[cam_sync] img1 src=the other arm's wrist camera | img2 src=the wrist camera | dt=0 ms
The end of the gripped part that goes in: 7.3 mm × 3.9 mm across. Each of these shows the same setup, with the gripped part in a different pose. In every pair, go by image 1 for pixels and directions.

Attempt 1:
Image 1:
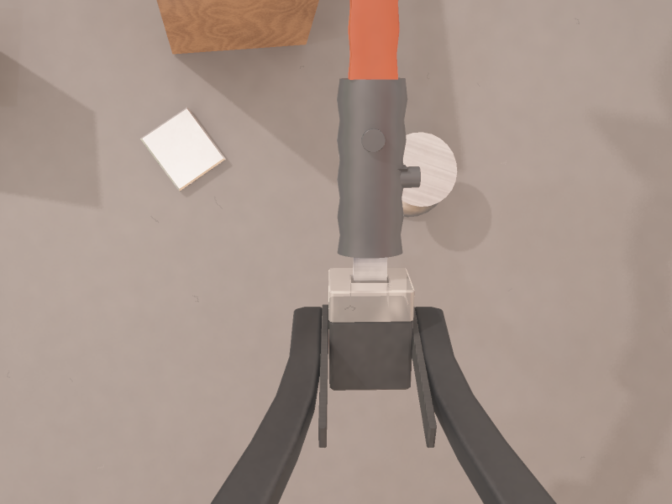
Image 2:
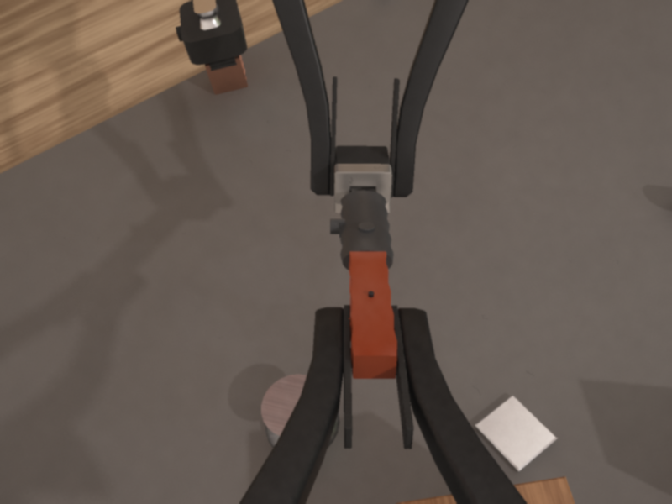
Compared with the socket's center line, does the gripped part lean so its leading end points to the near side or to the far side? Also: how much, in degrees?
0°
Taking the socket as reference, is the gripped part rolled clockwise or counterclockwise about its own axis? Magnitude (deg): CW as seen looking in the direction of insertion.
0°
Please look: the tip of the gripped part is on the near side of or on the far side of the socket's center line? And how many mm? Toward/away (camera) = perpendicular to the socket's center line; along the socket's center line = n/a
0 mm
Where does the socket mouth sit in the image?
(369, 278)

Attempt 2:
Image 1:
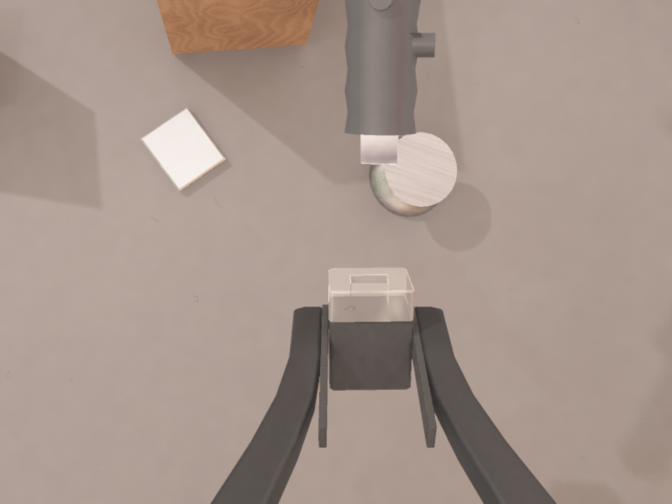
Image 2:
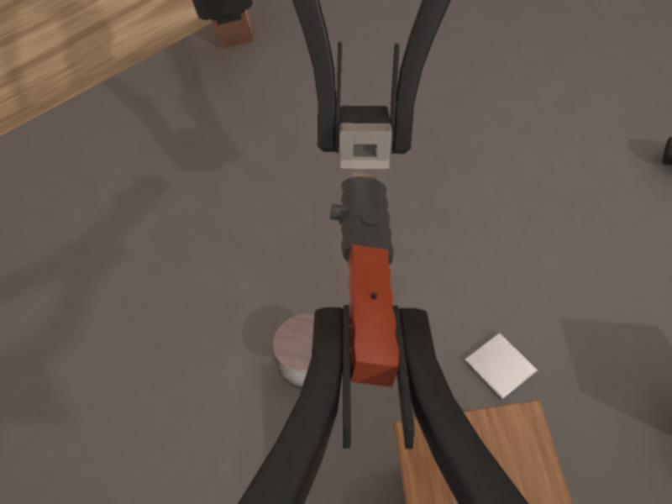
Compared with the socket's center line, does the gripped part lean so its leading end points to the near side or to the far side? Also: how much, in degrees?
0°
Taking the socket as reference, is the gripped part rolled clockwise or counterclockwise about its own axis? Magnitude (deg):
Clockwise, 9°
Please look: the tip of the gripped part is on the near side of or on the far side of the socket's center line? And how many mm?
Near side, 3 mm
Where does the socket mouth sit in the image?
(369, 278)

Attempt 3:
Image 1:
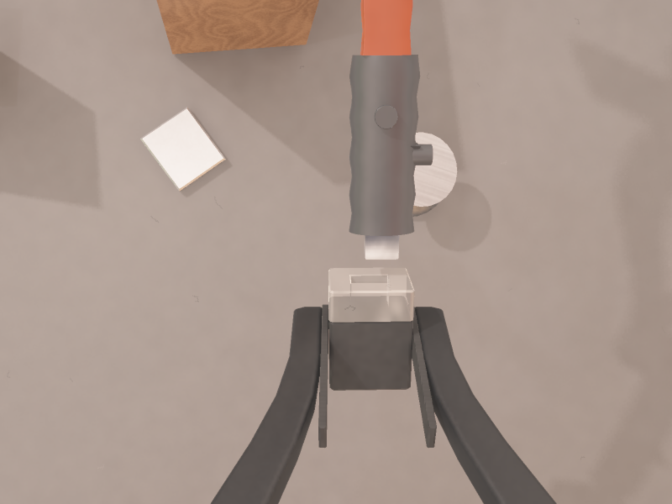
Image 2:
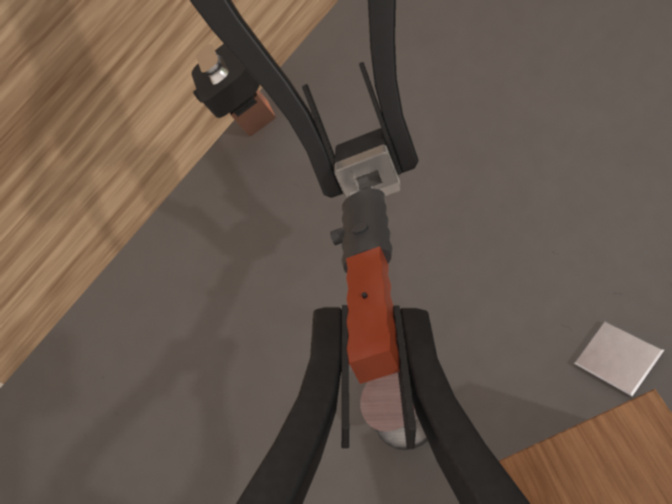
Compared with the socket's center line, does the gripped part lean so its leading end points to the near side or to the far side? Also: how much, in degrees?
0°
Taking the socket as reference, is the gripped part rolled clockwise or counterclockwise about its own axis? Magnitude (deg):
0°
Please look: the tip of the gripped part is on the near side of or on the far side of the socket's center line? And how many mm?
Far side, 2 mm
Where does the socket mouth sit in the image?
(369, 278)
